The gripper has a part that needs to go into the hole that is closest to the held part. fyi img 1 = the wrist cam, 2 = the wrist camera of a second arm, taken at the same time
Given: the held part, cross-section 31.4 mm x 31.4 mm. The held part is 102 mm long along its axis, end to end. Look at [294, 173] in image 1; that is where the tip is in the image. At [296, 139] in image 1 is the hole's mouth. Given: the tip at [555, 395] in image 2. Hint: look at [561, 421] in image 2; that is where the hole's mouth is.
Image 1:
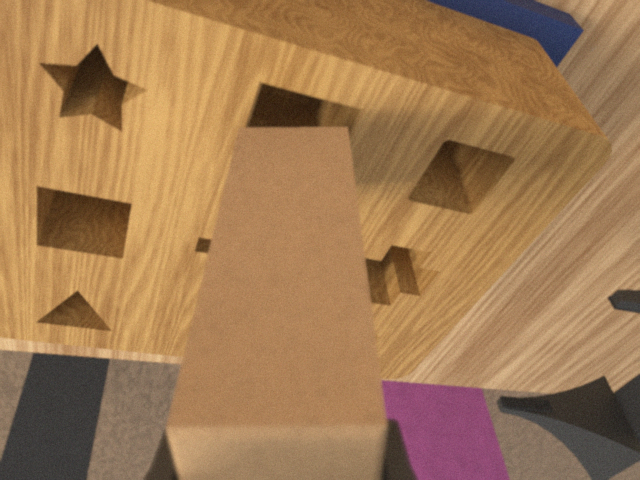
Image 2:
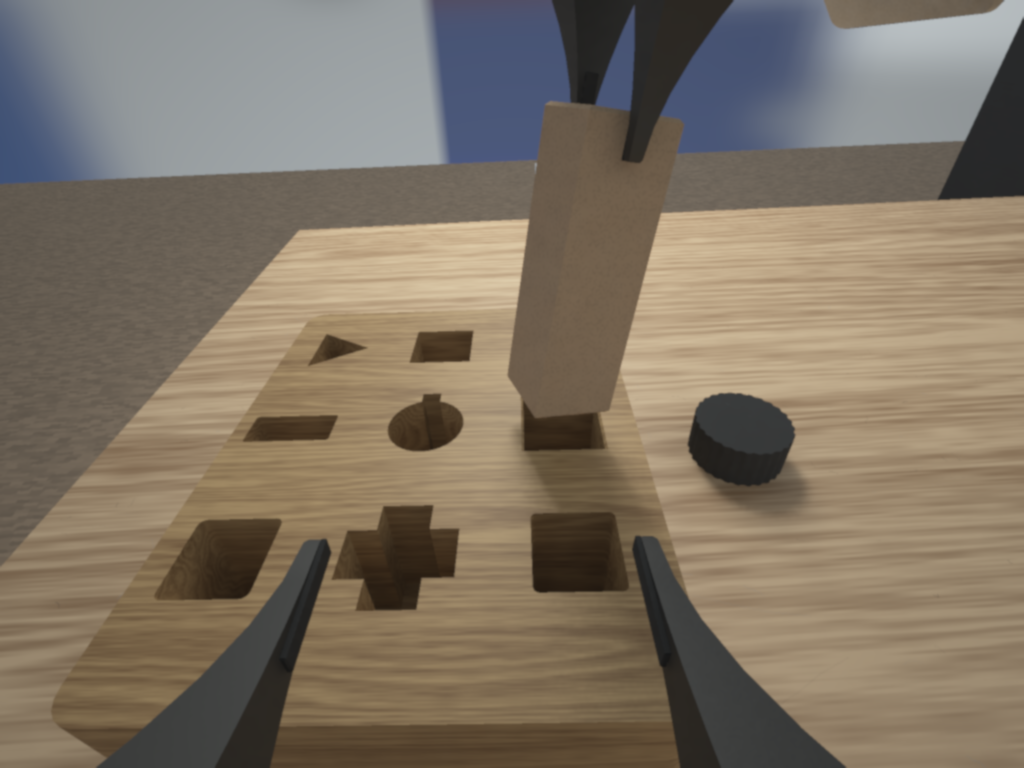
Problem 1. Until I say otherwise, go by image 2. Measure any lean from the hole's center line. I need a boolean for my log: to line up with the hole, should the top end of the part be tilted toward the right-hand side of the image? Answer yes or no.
no
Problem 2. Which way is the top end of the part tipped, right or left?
It's tipped right.
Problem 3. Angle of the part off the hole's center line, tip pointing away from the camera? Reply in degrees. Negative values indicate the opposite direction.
-8
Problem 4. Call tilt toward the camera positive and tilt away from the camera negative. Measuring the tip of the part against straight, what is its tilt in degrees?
+8°
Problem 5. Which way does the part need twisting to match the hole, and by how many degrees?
Clockwise, 19°
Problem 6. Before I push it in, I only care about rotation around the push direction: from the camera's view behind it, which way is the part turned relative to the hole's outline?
Counterclockwise
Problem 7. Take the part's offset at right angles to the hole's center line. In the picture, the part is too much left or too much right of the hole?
Too much left
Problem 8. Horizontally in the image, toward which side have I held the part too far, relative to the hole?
The left.
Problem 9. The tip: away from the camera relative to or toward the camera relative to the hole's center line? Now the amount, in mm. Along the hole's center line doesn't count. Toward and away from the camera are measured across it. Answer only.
away, 0.4 mm
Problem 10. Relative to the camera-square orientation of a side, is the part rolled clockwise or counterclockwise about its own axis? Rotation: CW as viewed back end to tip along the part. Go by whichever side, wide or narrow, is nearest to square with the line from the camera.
counterclockwise
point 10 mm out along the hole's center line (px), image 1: [298, 159]
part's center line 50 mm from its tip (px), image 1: [290, 278]
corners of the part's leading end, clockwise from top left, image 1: [243, 129], [343, 129], [340, 212], [250, 212]
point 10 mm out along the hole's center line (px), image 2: [562, 402]
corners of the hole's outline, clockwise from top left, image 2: [522, 398], [594, 396], [605, 447], [524, 449]
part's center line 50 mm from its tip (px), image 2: [579, 275]
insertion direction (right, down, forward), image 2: [0.03, 0.80, 0.59]
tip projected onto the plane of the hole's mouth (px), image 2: [555, 420]
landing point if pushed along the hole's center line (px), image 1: [292, 145]
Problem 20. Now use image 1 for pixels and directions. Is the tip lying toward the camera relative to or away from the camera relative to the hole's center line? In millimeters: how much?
away, 2.1 mm
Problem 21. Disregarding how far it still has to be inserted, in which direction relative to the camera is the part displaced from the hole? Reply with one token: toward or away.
away
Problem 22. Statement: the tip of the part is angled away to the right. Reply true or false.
true
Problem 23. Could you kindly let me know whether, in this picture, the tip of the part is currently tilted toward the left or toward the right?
The tip is tilted toward the right.
